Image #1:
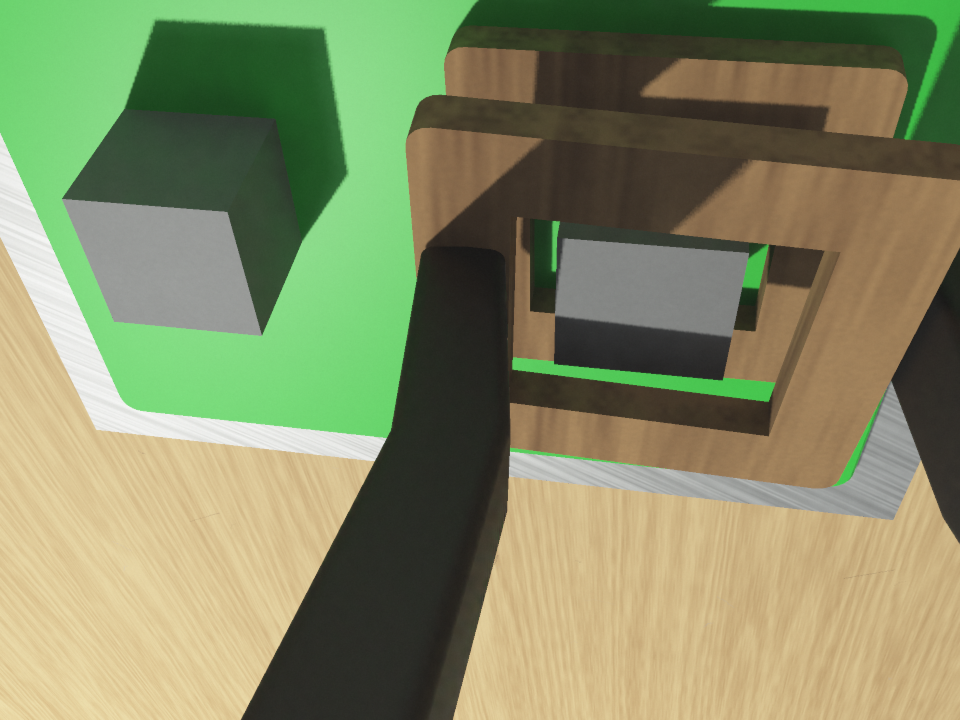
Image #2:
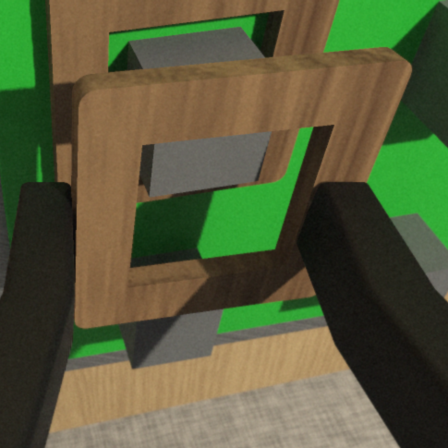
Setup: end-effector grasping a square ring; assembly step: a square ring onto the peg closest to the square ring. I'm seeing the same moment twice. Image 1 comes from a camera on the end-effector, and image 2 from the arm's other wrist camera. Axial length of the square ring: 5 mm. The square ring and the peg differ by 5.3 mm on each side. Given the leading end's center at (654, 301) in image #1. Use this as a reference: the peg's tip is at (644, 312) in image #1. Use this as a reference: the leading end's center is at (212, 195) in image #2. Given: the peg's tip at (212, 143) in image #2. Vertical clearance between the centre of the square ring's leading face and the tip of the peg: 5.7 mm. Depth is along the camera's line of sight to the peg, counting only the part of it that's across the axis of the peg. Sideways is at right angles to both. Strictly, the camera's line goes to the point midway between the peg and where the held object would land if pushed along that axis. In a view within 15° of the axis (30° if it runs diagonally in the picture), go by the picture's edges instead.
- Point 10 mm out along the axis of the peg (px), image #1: (639, 371)
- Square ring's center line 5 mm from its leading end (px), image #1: (652, 334)
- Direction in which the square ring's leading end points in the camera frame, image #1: [0.17, -0.78, 0.60]
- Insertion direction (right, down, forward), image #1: [0.17, -0.73, 0.66]
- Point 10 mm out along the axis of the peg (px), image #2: (232, 178)
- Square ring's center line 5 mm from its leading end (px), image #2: (221, 211)
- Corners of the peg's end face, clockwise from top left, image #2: (159, 100), (284, 82), (258, 180), (149, 197)
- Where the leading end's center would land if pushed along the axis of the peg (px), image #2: (202, 175)
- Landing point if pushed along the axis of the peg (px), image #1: (657, 268)
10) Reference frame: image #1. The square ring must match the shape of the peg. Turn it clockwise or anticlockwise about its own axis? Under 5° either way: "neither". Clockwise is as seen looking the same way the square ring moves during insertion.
neither
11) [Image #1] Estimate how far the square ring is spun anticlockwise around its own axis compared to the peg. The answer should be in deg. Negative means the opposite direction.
-2.5
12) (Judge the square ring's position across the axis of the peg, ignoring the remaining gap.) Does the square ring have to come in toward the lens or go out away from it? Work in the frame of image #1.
out
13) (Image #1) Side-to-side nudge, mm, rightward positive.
-1.2 mm
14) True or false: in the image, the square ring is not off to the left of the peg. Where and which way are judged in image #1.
True
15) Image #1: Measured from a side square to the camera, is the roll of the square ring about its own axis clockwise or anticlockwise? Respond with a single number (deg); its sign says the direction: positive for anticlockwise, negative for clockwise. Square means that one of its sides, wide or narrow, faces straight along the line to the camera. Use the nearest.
-4.2
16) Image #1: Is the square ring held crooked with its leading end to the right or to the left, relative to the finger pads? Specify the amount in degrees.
9.6° right
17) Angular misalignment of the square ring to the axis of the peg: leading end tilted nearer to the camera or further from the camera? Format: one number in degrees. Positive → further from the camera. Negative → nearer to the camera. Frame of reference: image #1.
-4.6
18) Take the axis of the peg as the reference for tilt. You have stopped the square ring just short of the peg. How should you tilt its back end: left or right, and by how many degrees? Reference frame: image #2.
Left, 2.3°
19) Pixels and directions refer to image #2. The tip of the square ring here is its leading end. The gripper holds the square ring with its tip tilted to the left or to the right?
The tip is tilted to the left.
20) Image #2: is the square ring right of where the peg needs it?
no
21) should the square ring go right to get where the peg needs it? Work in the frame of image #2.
yes
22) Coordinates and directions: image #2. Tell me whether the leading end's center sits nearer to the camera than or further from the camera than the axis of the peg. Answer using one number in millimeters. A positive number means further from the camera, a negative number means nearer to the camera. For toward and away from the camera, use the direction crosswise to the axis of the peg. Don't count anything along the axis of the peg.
6.2
